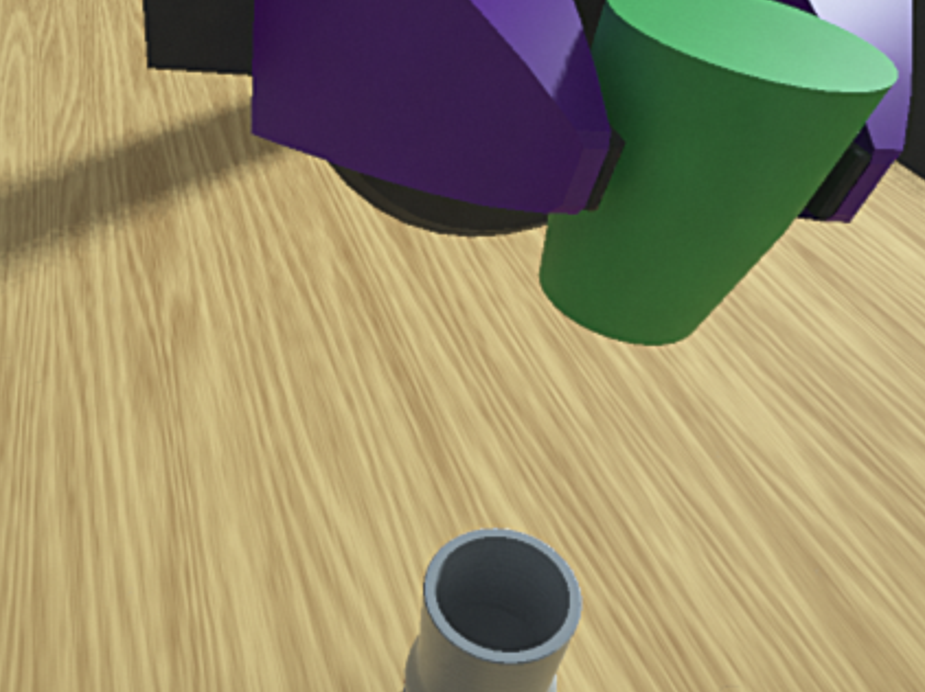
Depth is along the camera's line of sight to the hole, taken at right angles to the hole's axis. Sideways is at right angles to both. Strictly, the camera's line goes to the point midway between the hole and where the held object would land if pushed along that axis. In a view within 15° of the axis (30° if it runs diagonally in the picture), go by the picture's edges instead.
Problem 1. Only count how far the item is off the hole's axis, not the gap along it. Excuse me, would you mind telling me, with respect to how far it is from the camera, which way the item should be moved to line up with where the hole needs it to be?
Nearer the camera
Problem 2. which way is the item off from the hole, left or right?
right
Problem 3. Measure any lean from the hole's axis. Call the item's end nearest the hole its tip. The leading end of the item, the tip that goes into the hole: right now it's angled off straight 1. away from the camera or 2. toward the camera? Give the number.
2
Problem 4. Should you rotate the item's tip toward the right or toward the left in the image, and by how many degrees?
Toward the right, 9°
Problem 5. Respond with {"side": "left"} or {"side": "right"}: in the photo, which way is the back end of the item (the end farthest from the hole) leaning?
{"side": "right"}
